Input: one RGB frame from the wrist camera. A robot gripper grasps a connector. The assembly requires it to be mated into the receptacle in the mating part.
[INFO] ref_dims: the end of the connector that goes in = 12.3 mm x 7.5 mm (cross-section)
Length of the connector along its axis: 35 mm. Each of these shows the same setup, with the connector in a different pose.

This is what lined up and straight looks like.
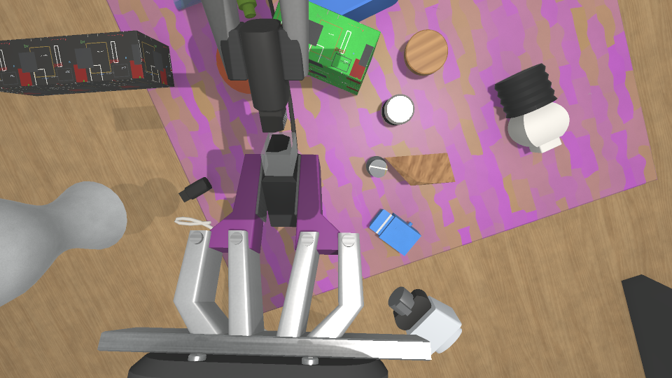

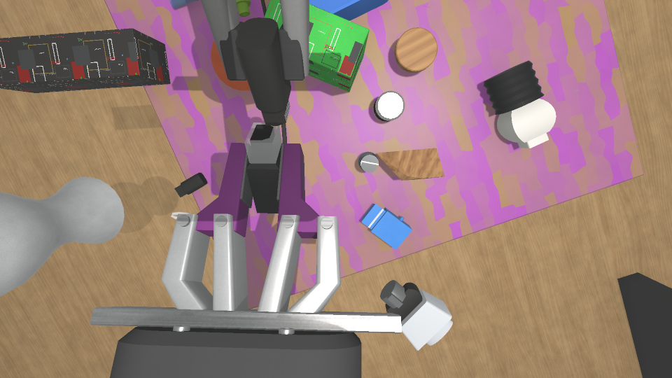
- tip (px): [278, 114]

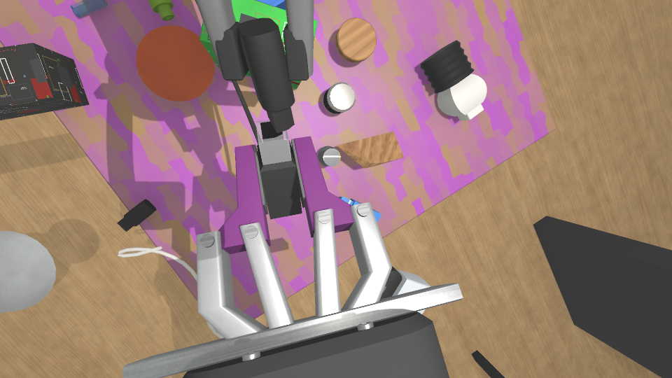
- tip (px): [281, 122]

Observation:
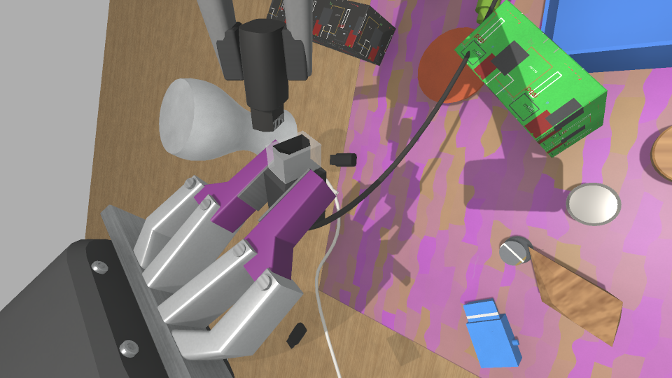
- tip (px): [270, 124]
